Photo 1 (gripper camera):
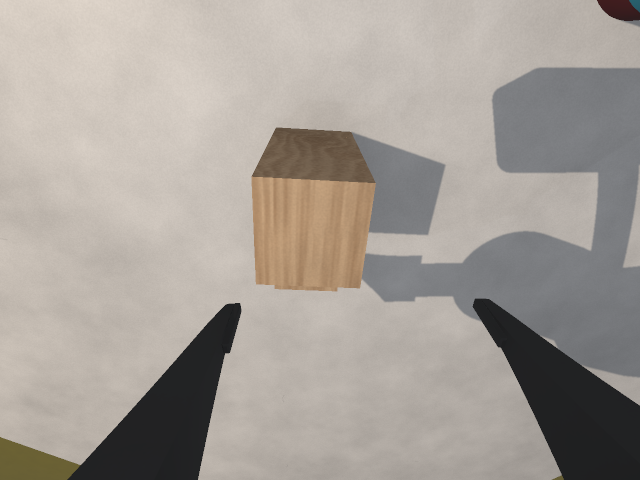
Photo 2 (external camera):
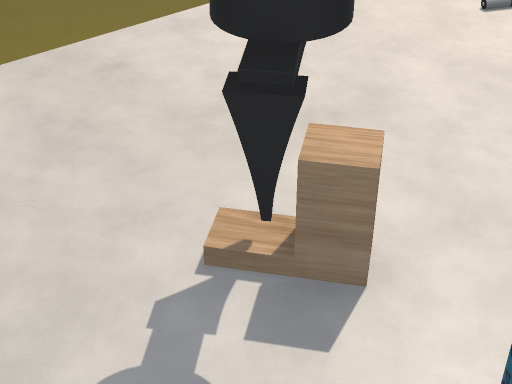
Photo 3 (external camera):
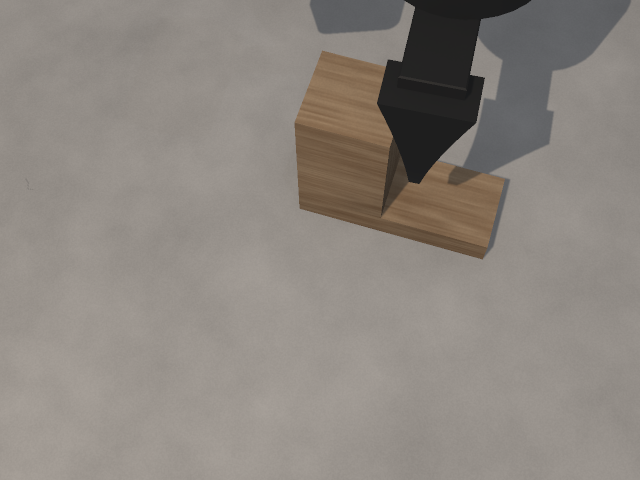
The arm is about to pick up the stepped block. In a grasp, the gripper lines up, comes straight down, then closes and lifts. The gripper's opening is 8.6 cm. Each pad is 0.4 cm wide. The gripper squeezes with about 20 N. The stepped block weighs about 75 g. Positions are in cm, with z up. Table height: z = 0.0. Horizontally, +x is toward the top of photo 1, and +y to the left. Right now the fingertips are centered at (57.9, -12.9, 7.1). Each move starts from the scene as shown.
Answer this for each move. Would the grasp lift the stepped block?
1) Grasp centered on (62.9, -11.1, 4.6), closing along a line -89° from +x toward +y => Yes.
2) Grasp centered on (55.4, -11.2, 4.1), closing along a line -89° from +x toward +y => No.
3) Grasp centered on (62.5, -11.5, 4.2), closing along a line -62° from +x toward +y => No.
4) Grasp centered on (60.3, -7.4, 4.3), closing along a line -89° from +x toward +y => No.
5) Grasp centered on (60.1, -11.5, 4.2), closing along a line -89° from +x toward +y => Yes.
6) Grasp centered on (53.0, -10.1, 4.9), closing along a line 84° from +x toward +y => No.
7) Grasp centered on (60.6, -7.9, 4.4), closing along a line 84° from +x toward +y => No.
